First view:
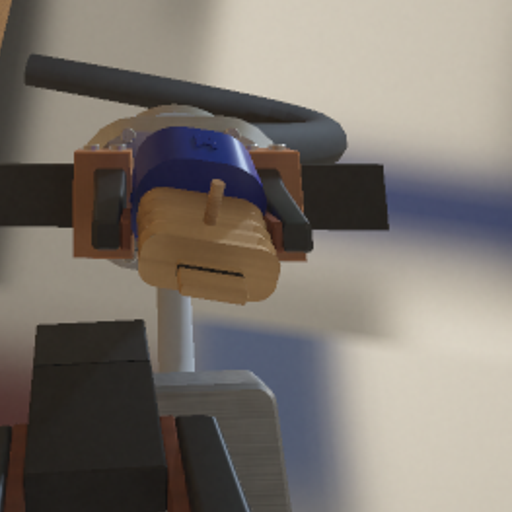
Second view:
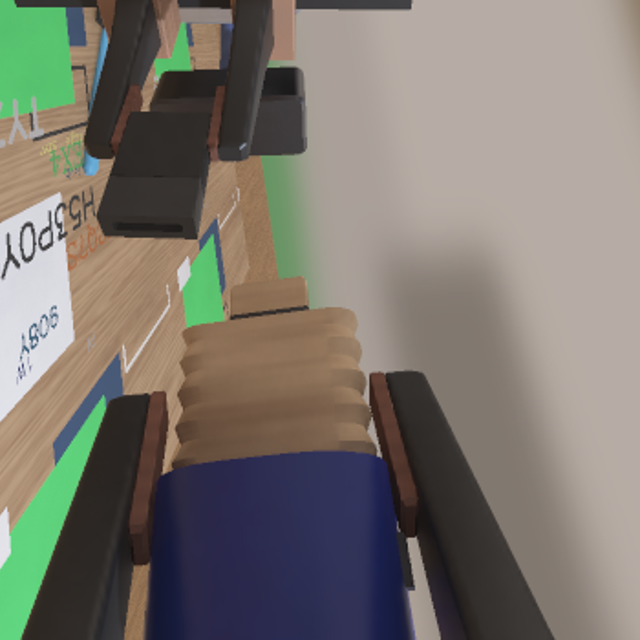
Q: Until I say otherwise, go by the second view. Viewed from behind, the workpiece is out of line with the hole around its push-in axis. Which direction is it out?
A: Counterclockwise
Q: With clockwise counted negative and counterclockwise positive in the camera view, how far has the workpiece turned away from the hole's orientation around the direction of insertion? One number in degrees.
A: +9.5°
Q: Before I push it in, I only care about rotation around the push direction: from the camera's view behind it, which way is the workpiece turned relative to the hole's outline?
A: Counterclockwise
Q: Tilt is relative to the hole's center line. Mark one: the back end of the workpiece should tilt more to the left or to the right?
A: left
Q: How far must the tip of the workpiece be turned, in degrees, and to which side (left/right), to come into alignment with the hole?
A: 5.5 degrees, right
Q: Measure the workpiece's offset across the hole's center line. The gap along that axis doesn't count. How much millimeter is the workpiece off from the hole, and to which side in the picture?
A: 22.6 mm to the right
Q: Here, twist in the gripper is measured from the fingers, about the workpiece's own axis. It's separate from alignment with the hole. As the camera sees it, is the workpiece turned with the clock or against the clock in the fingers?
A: against
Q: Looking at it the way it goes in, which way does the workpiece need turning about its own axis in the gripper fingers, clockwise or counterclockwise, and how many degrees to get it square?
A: 10.5° clockwise
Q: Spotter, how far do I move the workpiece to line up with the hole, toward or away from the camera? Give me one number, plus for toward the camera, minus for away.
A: -4.2 mm
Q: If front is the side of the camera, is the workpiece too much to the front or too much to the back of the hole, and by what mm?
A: Too much to the front, 4.2 mm.
